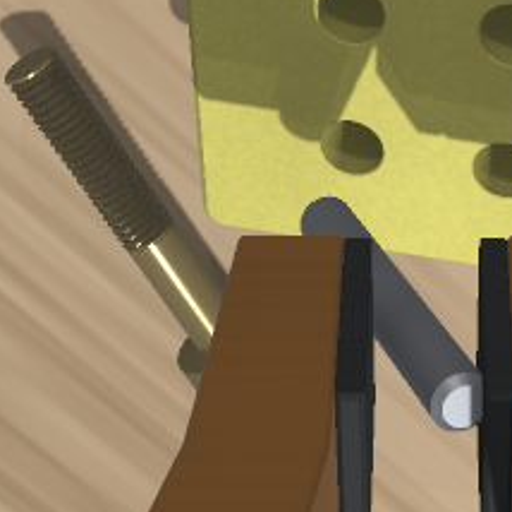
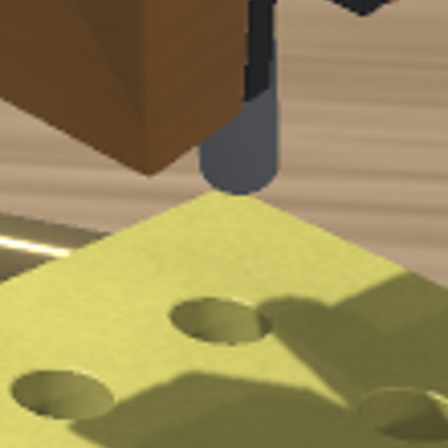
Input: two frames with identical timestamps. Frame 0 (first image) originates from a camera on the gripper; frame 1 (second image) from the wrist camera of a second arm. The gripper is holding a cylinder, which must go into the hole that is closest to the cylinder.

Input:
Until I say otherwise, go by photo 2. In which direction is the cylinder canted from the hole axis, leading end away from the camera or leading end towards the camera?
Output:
away
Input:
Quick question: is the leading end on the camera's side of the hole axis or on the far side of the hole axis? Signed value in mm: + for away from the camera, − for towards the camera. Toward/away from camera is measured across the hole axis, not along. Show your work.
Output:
Photo 2: leading end at (239, 166), hole at (220, 319)
Photo 1: leading end at (324, 218), hole at (351, 148)
Let g be the gap along the axis, d the offset away from photo 2's camera, and s the offset to the right in photo 2
s ≈ -0.1 mm
In photo 2 it looks 11.0 mm out along the axis: 0.88 g + 0.47 d = 11.0
In photo 1 it looks 0.2 mm across the axis (right is positive): -0.58 d - 0.81 s = 0.2
Solving: g = 12.6 mm, d = -0.2 mm
Final answer: -0.2
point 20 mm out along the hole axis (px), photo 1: (304, 262)
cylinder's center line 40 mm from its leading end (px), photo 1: (454, 393)
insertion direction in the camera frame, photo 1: [0.21, -0.66, 0.72]
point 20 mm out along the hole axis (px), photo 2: (253, 72)
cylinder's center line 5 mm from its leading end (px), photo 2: (237, 131)
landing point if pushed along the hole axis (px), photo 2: (218, 320)
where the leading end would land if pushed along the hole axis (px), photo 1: (352, 148)
